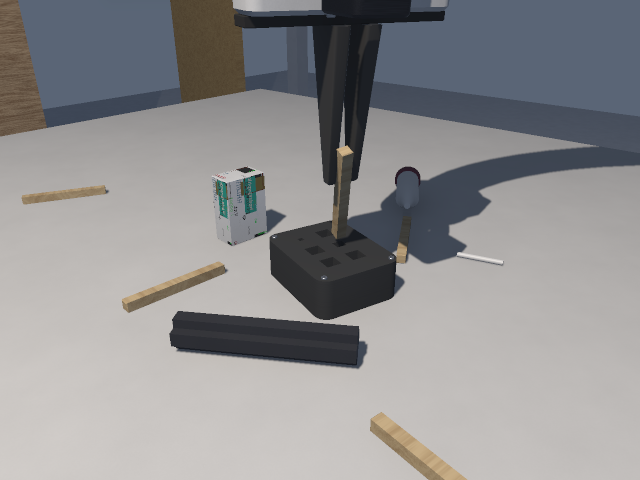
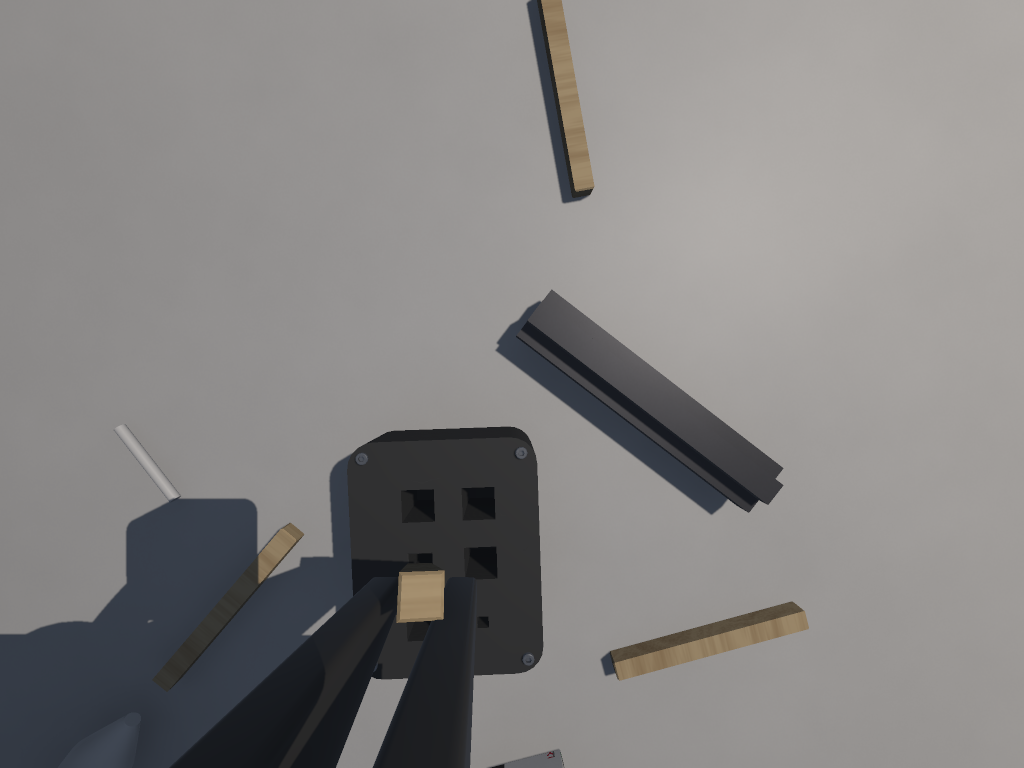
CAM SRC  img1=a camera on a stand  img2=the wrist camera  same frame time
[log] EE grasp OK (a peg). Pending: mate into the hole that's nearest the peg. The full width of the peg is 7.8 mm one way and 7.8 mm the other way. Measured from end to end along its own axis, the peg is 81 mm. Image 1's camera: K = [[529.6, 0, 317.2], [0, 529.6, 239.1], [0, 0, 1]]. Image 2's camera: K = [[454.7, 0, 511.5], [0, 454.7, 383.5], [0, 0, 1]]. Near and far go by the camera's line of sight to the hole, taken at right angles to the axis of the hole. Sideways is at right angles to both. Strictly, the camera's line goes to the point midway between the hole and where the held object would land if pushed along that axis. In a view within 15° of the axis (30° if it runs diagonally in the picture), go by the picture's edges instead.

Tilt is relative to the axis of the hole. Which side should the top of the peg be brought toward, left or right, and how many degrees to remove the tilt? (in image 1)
Left, 2°
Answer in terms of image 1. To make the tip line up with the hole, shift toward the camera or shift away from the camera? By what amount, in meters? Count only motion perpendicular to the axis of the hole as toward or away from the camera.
Away, 0.0005 m
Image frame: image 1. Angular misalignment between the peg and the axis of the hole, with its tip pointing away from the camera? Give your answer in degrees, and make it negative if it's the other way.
24
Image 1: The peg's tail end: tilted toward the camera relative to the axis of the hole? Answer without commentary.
Yes
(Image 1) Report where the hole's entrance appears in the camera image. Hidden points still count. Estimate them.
x=339, y=243
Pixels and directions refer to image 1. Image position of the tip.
x=338, y=234
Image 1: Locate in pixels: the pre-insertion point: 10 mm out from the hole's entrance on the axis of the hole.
x=339, y=231
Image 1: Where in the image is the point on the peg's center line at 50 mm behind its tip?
x=342, y=186
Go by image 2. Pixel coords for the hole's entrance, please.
x=420, y=565
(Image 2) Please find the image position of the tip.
x=418, y=575
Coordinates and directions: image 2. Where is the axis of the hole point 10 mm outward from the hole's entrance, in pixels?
x=414, y=578
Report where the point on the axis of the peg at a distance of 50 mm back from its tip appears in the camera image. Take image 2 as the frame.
x=419, y=584
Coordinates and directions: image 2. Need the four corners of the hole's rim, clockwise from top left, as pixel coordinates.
x=408, y=554, x=431, y=553, x=432, y=576, x=409, y=577
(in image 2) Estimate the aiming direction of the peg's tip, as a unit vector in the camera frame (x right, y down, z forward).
[-0.19, 0.34, 0.92]
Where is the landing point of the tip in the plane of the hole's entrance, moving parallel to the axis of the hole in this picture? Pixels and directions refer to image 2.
x=423, y=565
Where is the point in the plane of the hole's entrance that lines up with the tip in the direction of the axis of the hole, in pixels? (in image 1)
x=338, y=243
